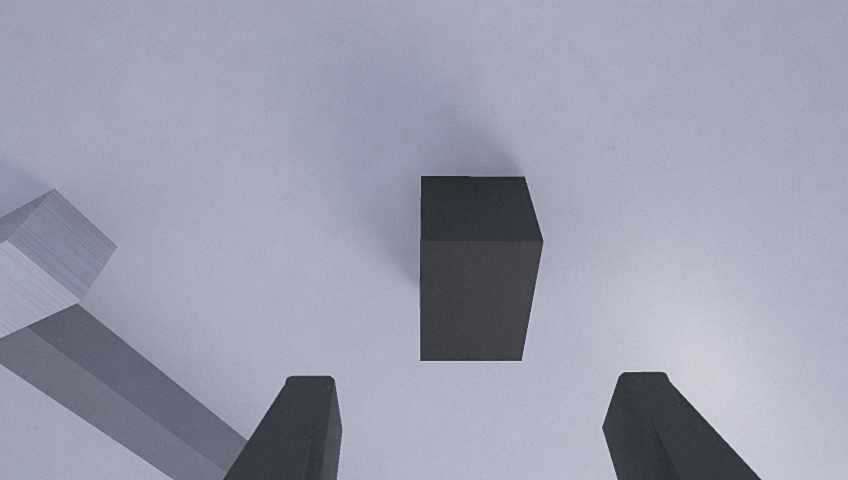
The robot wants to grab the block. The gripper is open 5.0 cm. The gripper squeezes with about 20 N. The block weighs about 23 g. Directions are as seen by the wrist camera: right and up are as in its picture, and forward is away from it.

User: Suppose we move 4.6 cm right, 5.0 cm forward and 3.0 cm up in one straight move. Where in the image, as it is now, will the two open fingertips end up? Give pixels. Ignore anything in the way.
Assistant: (536, 240) and (718, 238)

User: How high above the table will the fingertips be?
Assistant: -0.2 cm

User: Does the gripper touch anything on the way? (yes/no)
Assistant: yes
